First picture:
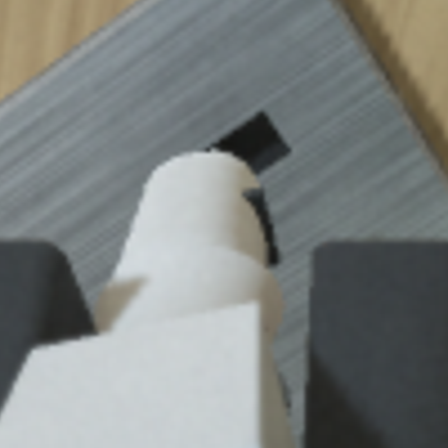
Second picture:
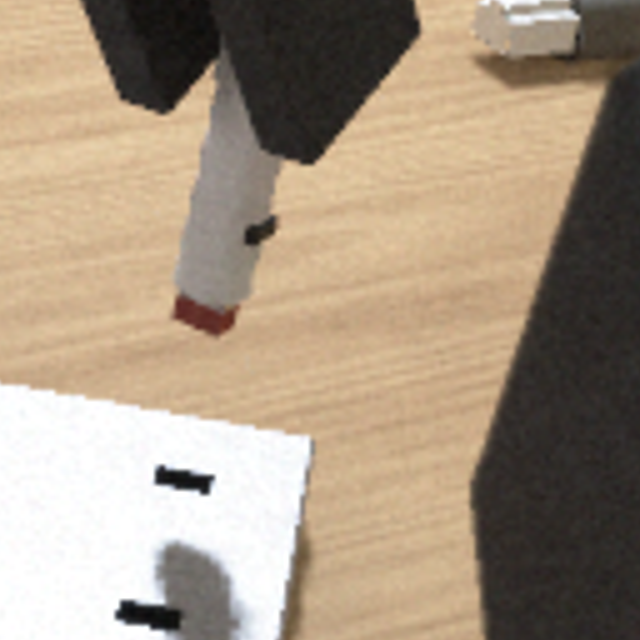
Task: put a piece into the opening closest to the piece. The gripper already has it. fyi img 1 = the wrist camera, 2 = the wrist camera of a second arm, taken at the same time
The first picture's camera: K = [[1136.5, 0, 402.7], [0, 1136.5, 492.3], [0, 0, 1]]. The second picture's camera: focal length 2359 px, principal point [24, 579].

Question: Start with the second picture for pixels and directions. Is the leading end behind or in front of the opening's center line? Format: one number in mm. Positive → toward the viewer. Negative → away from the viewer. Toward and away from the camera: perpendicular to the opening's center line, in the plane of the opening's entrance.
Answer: -2.7

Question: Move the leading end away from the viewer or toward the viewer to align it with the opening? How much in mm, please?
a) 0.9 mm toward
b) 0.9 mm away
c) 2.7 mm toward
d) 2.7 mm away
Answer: c

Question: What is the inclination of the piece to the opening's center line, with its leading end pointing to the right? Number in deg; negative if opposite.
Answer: -4

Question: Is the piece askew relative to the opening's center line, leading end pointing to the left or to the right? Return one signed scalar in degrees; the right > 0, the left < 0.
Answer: -4

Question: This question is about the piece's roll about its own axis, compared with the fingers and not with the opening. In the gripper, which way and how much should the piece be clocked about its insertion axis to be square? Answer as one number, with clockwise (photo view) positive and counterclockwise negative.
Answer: 10°

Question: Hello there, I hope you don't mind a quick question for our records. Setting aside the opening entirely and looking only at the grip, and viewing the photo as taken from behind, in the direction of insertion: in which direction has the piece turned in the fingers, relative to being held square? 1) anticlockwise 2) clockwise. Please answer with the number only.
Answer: 1

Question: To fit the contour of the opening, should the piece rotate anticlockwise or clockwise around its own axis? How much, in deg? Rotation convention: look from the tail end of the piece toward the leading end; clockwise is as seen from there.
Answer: anticlockwise, 22°

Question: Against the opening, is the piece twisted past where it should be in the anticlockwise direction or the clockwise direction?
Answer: clockwise

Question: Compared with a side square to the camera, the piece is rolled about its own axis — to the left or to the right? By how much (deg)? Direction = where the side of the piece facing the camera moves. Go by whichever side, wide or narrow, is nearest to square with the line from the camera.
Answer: Can't tell exactly from this view: somewhere between 28° left and 15° right. A closer look or another angle would help.
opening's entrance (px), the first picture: [247, 151]
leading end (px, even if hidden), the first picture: [208, 194]
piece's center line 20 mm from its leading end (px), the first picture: [196, 268]
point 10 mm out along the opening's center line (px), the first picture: [242, 182]
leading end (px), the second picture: [202, 323]
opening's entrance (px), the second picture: [183, 480]
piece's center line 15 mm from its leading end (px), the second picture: [230, 204]
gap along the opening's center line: 19.6 mm
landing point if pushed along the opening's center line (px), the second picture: [180, 467]
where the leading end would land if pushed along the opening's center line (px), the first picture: [224, 132]
